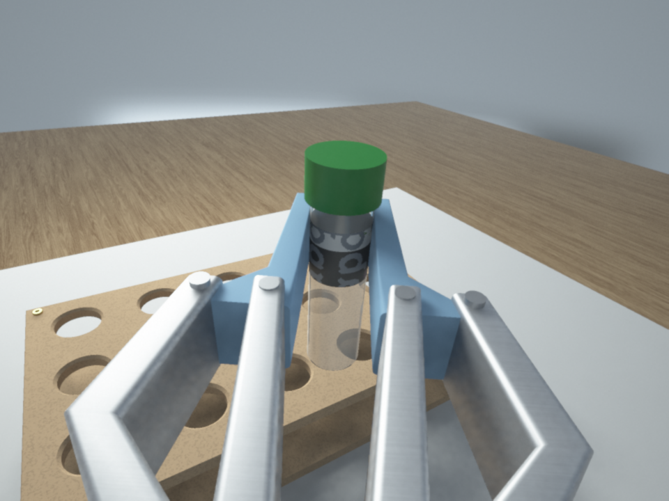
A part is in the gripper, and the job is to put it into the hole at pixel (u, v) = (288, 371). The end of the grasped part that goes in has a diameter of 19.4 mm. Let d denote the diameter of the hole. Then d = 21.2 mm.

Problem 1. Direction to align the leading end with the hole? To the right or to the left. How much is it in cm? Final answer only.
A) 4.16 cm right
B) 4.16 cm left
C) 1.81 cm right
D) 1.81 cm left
D

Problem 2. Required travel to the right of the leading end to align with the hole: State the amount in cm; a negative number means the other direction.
-1.81

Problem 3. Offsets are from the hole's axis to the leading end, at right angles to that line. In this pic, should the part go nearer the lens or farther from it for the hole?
Farther

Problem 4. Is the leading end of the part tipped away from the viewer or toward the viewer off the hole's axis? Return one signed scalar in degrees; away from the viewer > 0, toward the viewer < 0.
2.4

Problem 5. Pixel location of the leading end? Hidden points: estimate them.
(332, 352)

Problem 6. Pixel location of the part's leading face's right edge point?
(355, 353)

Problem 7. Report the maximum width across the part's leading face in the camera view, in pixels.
46 px

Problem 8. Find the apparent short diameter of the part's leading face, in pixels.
34 px

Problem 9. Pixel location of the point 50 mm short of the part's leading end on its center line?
(340, 241)

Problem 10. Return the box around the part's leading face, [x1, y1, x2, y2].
[309, 336, 355, 370]

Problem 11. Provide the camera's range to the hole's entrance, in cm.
20.3 cm

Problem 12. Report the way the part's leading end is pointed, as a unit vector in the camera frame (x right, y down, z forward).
[-0.05, 0.84, 0.54]

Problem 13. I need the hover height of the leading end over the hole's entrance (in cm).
3.17 cm

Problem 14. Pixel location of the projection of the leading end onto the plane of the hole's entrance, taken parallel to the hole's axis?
(327, 408)

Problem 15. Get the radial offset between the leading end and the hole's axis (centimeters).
2.73 cm
